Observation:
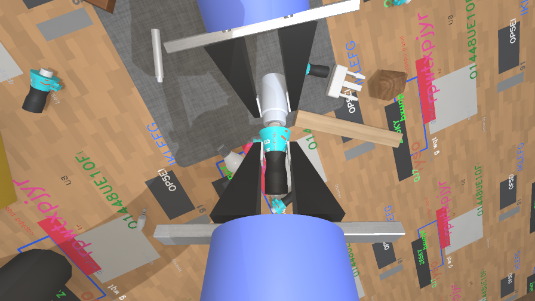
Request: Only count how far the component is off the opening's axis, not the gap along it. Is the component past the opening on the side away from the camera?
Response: No
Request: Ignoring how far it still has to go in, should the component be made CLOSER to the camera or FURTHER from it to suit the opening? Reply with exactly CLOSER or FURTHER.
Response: FURTHER
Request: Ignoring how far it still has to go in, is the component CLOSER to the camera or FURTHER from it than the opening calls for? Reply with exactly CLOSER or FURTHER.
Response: CLOSER
